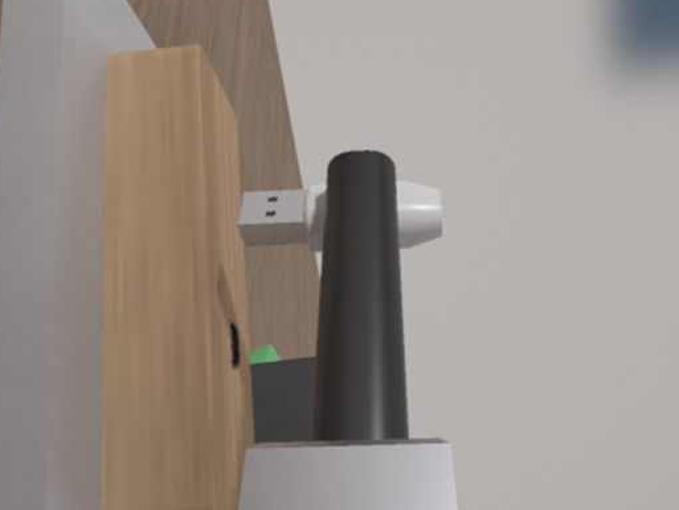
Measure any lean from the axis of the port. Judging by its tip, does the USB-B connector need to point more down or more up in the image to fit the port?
down
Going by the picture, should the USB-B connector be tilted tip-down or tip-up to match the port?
tip-down
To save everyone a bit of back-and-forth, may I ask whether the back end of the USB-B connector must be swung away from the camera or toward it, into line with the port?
Away
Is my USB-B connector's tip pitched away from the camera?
Yes.
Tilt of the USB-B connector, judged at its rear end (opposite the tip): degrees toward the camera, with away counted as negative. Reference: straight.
3°
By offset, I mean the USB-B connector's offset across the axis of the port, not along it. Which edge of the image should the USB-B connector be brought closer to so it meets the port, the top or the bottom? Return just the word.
bottom
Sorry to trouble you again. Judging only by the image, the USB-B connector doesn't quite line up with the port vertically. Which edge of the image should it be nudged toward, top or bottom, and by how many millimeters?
Bottom, 23.2 mm
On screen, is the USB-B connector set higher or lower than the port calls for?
higher
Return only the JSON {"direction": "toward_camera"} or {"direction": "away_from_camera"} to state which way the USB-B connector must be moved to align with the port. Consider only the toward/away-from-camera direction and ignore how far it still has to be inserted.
{"direction": "away_from_camera"}
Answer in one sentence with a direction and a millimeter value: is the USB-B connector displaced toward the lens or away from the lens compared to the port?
It is displaced 16.8 mm toward the lens.
